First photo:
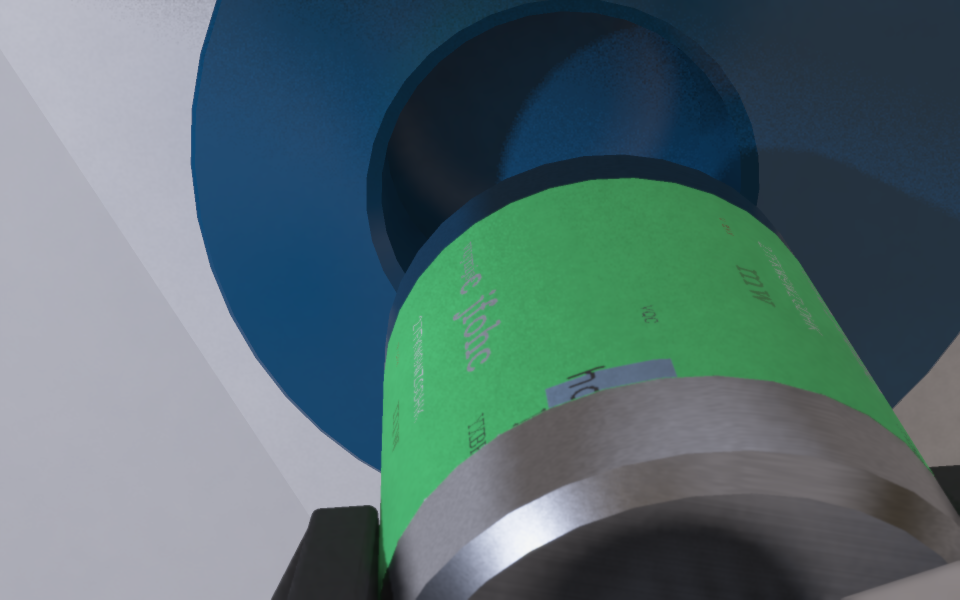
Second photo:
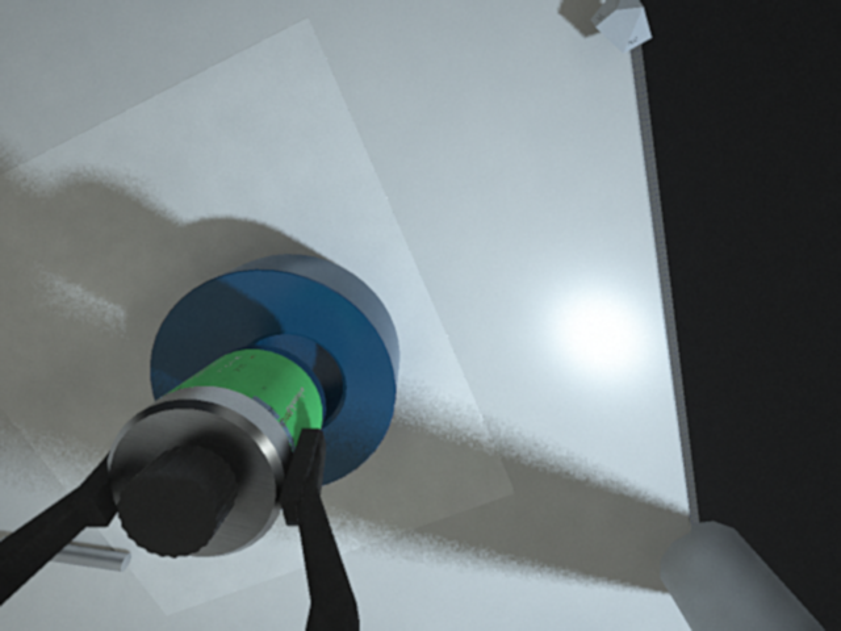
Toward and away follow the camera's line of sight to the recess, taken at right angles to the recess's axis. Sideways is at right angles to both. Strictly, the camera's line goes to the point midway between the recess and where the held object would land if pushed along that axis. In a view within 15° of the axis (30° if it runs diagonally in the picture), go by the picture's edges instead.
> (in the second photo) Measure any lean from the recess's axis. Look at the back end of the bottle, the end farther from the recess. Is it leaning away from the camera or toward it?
Toward it
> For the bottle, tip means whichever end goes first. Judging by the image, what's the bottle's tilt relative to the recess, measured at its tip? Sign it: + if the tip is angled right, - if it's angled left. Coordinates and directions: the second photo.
3°
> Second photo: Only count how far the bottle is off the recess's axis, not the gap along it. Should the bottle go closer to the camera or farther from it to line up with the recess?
Farther
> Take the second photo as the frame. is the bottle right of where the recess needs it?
no
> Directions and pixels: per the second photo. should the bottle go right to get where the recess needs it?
yes
